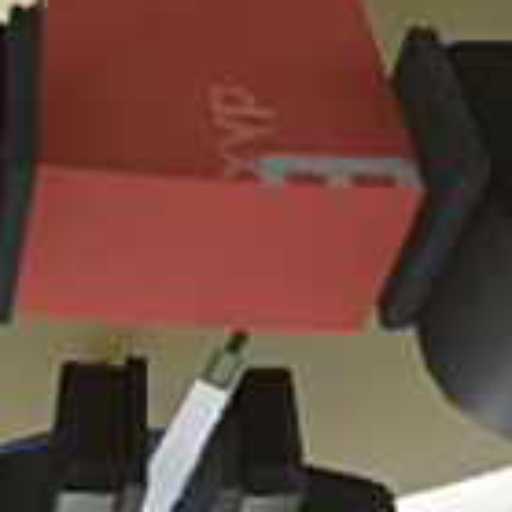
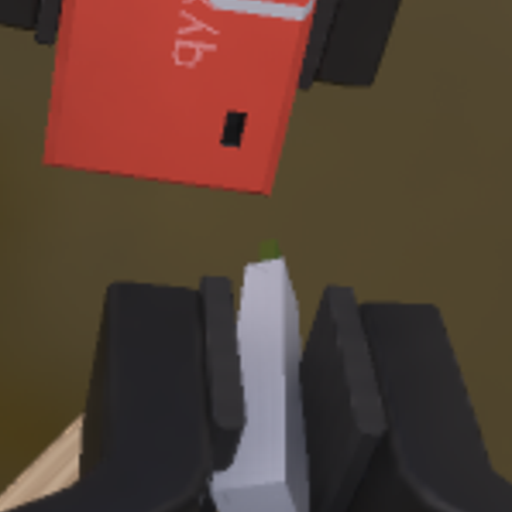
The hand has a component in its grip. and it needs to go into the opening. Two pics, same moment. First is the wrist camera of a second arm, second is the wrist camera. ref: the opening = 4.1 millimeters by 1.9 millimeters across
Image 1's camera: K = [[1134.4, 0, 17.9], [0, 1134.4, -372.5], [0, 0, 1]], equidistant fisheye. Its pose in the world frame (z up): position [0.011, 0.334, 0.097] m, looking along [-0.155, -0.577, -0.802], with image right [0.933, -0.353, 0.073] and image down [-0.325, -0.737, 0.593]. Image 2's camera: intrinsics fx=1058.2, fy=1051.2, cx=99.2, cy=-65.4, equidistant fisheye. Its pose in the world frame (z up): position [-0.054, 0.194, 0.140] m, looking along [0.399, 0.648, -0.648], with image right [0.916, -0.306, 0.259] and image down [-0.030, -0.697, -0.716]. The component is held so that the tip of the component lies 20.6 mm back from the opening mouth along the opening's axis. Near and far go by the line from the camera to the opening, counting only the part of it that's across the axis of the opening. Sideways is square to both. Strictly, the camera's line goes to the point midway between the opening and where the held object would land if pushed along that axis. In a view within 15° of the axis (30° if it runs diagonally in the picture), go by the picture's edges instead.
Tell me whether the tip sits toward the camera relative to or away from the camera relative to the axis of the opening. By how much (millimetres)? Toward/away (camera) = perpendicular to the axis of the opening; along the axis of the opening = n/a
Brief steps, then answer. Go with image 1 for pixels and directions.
Image 1: tip at [236, 341], opening at [257, 190]
Image 2: tip at [273, 255], opening at [233, 129]
Let g be the gap along the axis, d the offset away from image 1's camera, and s the offset to the right in image 1
s ≈ 2.6 mm
In image 1 it looks 14.6 mm out along the axis: 0.74 g - 0.67 d + 0.01 s = 14.6
In image 2 it looks 11.5 mm out along the axis: 0.52 g + 0.85 d - 0.07 s = 11.5
Solving: g = 20.7 mm, d = 1.1 mm
Answer: Away, 1.1 mm

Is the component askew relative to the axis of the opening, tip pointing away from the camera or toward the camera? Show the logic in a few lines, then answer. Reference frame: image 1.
Tip at [236, 341]
30 mm back along its center line: [152, 500]
If it were straight, that would be at [174, 497]
The difference has a component of 10.5 px toward the camera
At about 7.26 px/mm, that's 10.5 / 7.26 = 1.4 mm
Its rear end leans asin(1.4 / 30) = 3° that way, so its tip points away from the camera
Answer: Away
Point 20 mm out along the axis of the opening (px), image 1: [208, 338]
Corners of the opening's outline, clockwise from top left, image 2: [228, 111], [246, 114], [238, 146], [221, 144]
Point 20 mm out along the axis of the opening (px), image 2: [241, 245]
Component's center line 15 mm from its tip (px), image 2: [269, 367]
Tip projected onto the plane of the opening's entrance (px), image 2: [259, 134]
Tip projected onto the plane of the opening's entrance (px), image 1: [290, 190]
